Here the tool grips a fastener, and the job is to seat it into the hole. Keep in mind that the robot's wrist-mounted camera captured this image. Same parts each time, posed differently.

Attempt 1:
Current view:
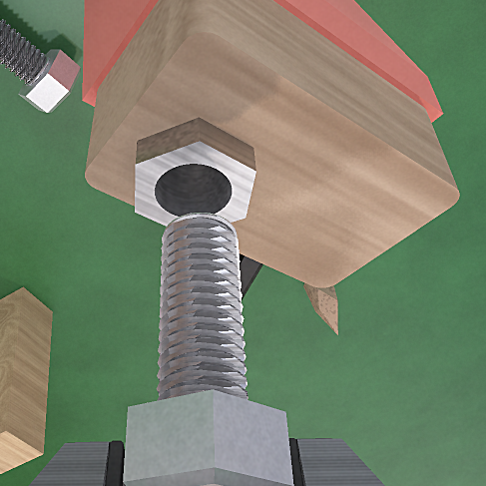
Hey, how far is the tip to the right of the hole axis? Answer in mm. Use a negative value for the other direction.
+1.3

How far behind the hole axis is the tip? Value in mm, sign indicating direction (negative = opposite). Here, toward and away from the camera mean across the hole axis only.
-2.0

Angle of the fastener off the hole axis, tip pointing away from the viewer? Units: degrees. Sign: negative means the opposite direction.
-1

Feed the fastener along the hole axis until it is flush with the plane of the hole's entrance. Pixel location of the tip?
(198, 186)

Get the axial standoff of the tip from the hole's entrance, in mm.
14.5 mm

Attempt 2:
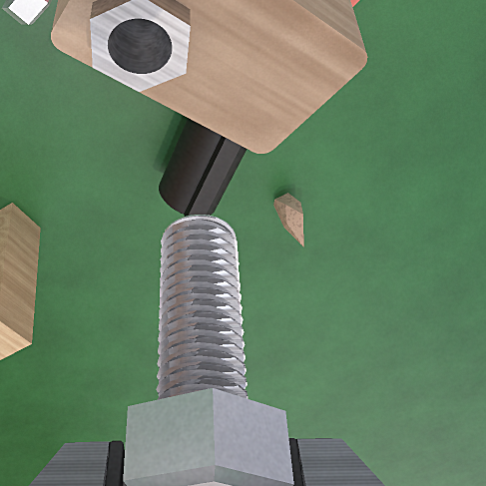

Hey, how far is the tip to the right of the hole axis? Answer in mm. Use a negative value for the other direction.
+14.8

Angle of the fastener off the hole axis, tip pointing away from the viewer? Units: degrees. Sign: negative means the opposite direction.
+3

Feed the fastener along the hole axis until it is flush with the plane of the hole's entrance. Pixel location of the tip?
(194, 48)

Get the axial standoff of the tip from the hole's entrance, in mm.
65.1 mm

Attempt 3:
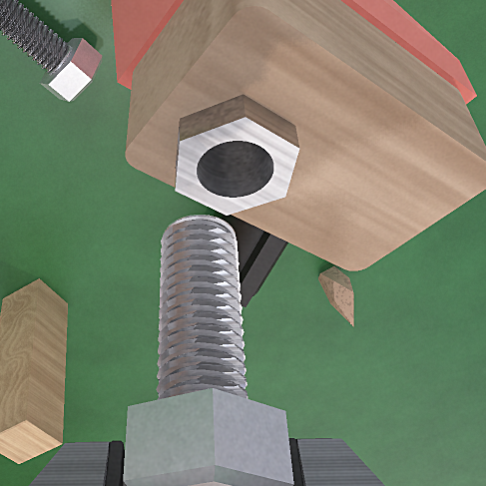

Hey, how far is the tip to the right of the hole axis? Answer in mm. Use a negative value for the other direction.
-8.6

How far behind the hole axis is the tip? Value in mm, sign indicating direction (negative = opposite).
+1.1

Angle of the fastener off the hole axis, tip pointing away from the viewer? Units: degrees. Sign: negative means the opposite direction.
0

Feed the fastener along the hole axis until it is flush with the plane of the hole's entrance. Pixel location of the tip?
(197, 176)

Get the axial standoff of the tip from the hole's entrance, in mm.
18.5 mm

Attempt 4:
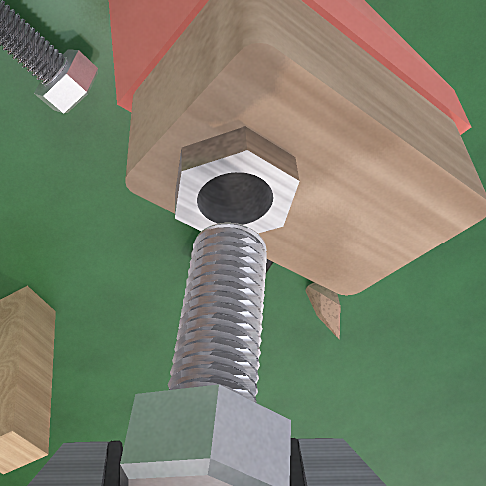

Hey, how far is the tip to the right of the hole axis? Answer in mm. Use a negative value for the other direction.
-1.7

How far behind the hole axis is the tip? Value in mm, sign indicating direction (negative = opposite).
-0.9

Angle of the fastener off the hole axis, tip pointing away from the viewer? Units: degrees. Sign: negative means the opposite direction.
+4

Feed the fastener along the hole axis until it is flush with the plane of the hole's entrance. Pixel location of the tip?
(227, 197)

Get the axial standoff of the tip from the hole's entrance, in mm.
14.3 mm

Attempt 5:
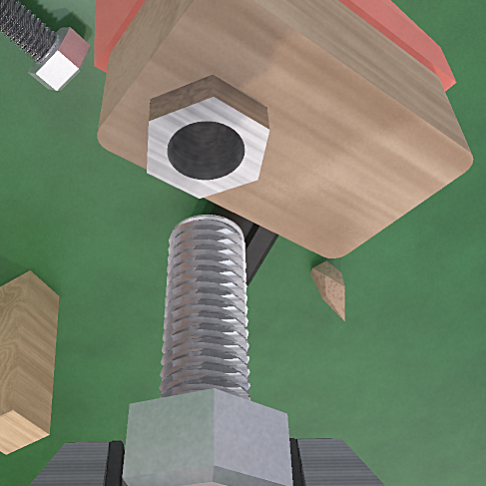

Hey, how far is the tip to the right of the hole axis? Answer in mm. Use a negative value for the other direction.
-0.1

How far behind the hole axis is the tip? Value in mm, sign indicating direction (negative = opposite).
+4.8

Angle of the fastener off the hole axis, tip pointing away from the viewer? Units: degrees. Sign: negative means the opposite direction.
0

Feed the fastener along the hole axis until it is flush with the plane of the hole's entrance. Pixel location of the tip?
(205, 167)

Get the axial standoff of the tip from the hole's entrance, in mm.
21.3 mm
